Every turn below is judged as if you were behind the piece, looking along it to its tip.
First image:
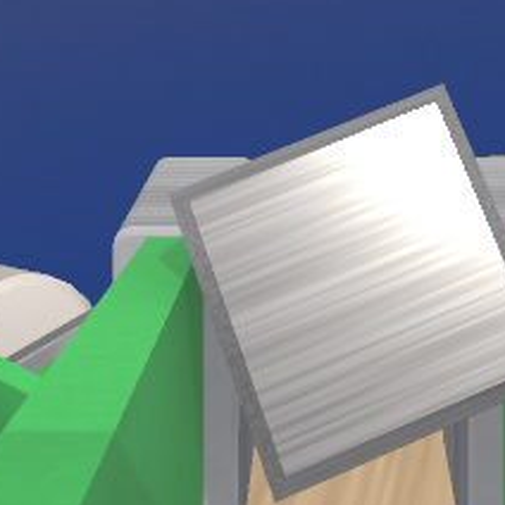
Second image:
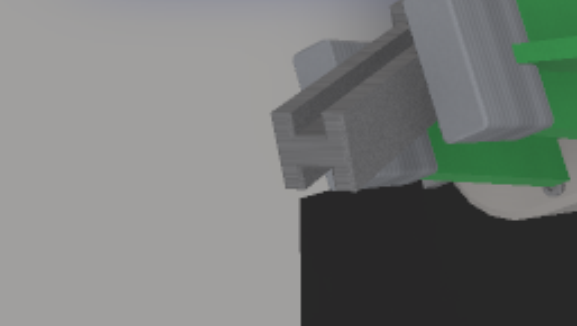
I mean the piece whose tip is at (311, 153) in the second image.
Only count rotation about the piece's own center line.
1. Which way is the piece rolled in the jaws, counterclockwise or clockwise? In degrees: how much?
counterclockwise, 22°

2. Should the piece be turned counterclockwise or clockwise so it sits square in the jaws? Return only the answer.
clockwise
